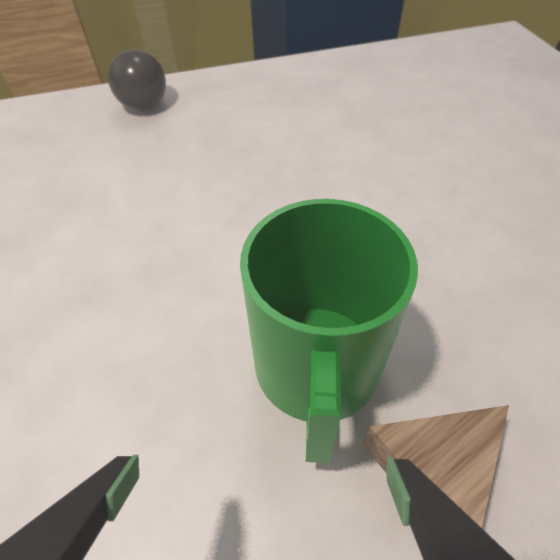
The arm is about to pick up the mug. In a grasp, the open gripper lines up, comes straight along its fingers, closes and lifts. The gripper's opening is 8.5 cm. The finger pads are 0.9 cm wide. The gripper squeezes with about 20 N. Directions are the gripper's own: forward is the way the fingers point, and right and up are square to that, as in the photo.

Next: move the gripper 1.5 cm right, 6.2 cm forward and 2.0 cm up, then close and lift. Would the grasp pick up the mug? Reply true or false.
true

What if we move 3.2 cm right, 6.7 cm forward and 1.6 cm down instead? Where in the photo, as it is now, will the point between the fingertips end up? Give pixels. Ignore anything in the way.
(335, 422)

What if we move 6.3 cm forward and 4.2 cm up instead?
(270, 309)

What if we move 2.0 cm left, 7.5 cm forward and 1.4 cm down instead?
(234, 410)

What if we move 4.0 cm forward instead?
(268, 415)

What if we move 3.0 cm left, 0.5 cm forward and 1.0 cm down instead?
(181, 483)

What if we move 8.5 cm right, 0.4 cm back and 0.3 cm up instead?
(518, 467)

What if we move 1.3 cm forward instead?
(264, 448)

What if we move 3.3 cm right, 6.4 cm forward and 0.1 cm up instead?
(337, 392)
